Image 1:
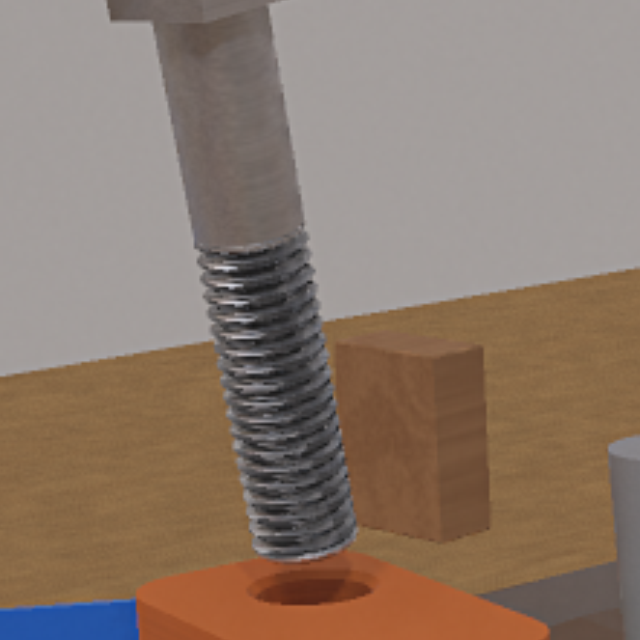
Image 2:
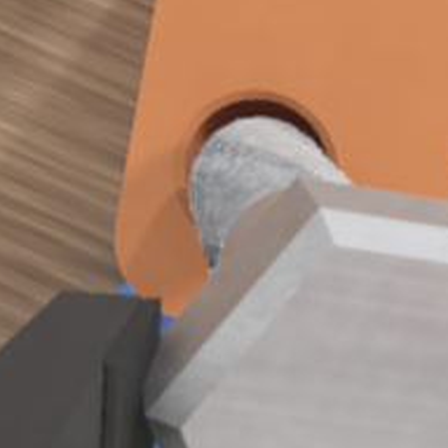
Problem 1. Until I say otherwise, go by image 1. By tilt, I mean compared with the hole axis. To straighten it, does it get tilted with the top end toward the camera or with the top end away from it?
Top away
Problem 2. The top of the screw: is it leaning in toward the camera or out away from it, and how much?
In toward the camera, 10 degrees
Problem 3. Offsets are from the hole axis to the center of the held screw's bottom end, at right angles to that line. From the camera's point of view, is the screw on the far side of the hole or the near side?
The near side
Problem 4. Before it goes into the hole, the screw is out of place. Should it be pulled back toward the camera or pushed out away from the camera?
Pushed out
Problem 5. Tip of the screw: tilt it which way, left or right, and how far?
6° to the left
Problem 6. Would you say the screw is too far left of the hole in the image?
Yes
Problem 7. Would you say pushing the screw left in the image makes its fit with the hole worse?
Yes
